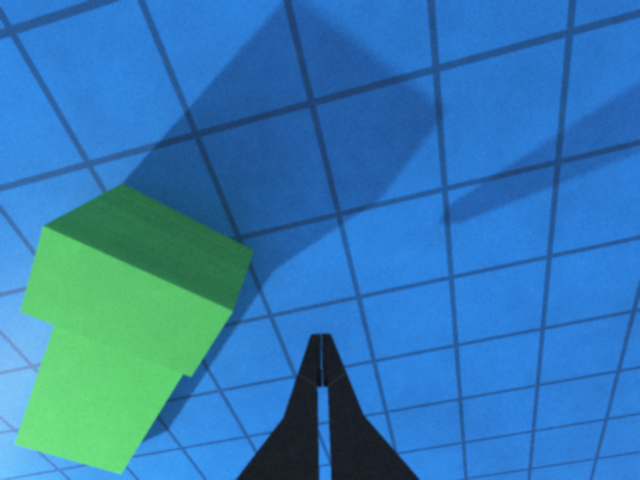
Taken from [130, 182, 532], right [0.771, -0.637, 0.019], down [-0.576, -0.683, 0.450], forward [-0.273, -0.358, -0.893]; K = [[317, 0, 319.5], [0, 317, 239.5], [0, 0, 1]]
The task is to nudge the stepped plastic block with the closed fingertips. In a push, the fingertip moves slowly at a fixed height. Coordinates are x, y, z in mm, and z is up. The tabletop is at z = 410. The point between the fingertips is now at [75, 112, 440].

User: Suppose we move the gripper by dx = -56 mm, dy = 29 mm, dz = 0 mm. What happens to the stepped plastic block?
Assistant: It slides along with almost no turn.

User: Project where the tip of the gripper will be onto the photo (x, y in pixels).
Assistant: [167, 364]

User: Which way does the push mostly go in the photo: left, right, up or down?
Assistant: left

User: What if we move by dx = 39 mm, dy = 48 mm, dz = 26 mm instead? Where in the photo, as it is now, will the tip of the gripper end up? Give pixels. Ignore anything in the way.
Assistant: [323, 215]

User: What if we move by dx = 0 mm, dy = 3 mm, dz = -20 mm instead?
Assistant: [315, 301]

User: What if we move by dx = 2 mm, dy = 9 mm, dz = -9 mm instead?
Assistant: [309, 305]

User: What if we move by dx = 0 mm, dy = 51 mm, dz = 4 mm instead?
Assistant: [218, 254]

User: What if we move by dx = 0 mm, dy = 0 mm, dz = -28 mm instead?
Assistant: [319, 294]

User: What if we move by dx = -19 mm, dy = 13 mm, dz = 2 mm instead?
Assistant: [260, 348]

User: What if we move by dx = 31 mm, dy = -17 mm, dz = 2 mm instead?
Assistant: [414, 326]

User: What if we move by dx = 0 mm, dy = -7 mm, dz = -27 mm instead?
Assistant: [329, 305]
